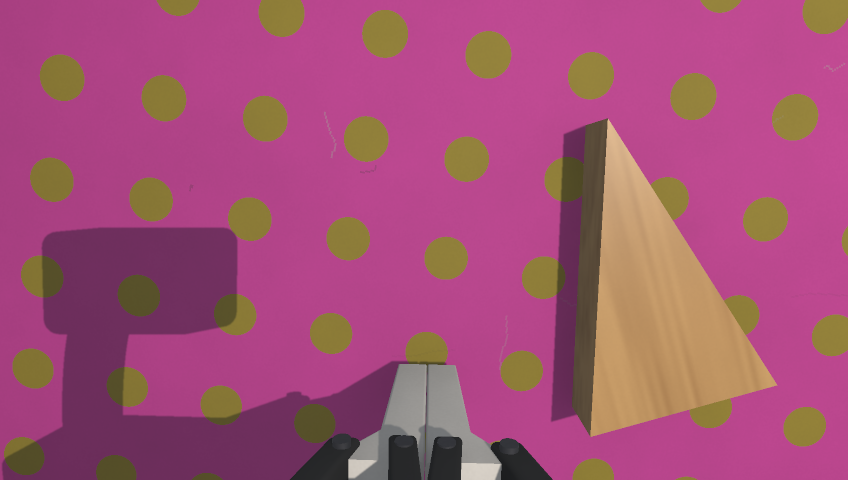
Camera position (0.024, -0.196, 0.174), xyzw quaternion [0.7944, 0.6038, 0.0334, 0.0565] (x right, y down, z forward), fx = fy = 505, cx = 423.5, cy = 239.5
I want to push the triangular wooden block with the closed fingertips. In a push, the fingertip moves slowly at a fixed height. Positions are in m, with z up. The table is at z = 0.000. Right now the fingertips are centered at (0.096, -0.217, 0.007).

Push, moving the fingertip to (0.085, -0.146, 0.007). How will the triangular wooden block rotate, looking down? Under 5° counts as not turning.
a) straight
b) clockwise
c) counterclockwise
a
